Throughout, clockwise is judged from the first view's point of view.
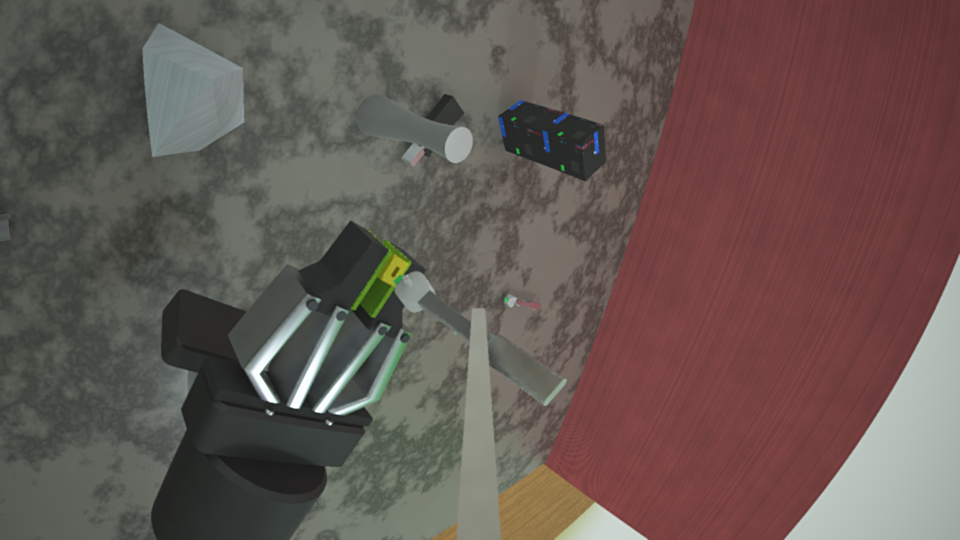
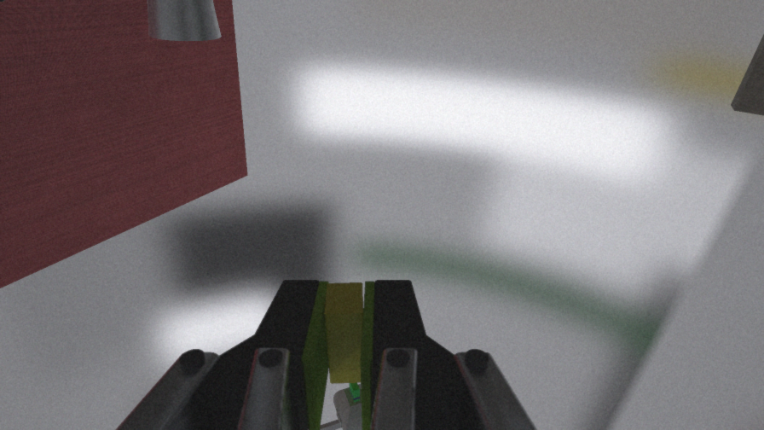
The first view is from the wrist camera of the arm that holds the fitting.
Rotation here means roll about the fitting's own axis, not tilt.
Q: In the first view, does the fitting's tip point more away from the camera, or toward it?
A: away

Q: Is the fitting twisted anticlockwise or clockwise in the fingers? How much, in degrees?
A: 25° anticlockwise
